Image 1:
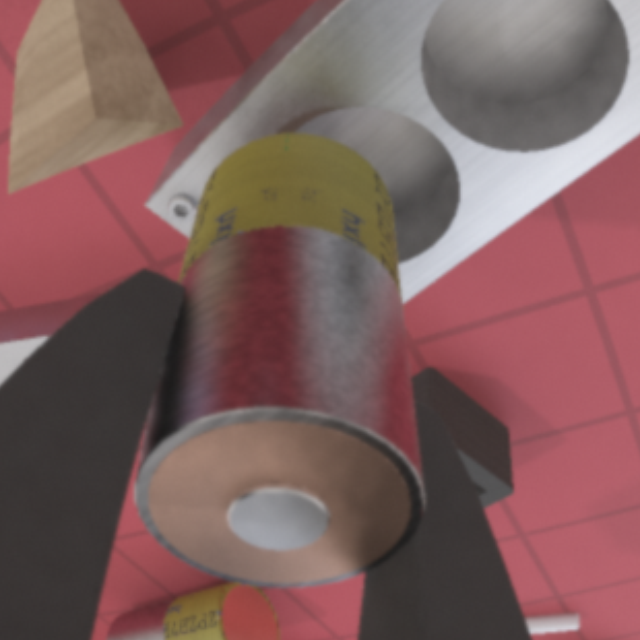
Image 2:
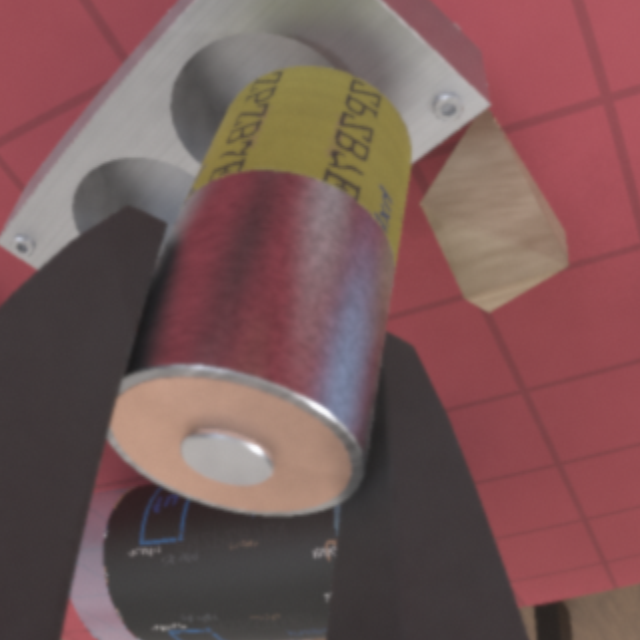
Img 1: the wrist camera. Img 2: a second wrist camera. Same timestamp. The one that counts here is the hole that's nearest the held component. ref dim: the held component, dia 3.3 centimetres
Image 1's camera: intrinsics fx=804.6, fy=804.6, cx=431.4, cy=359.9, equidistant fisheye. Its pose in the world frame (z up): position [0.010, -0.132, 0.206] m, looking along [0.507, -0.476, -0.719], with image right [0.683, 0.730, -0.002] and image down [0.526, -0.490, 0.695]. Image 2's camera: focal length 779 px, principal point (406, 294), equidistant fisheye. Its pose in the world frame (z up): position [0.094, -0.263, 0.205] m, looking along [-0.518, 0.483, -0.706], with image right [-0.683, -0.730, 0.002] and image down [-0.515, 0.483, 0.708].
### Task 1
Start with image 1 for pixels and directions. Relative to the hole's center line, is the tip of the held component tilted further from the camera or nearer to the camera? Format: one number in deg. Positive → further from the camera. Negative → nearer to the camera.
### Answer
3
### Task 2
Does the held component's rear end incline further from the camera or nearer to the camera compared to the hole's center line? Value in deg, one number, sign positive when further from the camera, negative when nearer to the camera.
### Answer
-3
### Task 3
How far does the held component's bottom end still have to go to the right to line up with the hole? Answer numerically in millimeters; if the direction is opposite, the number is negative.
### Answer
11.0
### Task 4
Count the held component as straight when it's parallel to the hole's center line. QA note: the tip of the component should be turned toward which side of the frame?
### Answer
Right
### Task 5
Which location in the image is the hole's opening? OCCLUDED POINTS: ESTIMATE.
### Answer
(365, 192)
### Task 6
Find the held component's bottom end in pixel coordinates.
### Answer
(295, 219)
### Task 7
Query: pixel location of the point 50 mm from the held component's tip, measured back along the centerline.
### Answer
(281, 440)
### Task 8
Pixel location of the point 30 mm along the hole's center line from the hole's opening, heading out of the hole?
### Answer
(351, 300)
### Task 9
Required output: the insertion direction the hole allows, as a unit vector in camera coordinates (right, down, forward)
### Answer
[0.00, -0.70, 0.72]
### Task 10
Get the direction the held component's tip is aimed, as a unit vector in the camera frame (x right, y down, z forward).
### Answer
[-0.10, -0.67, 0.74]
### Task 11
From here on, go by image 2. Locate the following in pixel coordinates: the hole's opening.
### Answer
(260, 115)
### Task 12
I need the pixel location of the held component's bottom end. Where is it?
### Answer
(316, 147)
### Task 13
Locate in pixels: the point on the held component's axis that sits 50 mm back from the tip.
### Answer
(247, 380)
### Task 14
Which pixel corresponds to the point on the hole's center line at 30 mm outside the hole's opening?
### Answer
(232, 220)
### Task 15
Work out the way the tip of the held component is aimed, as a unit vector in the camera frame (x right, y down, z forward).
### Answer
[0.10, -0.73, 0.68]
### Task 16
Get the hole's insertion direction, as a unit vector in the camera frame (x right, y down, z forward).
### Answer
[0.00, -0.71, 0.71]
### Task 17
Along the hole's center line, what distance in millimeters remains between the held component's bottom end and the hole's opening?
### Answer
9.5 mm
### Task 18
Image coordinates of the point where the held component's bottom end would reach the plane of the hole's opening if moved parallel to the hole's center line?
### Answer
(321, 117)
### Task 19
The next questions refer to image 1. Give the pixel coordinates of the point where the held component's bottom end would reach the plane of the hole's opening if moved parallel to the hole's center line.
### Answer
(302, 189)
